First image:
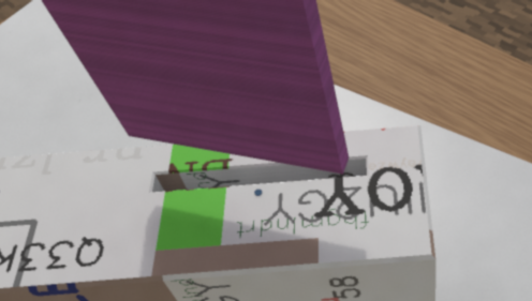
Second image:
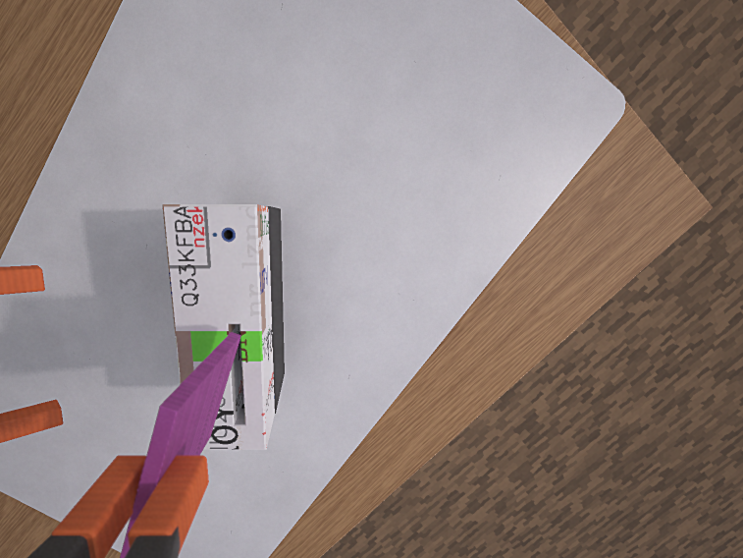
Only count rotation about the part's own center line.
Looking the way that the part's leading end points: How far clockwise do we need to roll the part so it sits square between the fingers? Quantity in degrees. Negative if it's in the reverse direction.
-19

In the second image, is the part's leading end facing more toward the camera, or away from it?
Away

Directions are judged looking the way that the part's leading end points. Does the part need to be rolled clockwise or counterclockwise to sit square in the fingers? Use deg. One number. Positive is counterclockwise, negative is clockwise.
19

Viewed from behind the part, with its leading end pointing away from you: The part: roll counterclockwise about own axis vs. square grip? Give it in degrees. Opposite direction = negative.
-19

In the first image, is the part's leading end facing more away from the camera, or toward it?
Away
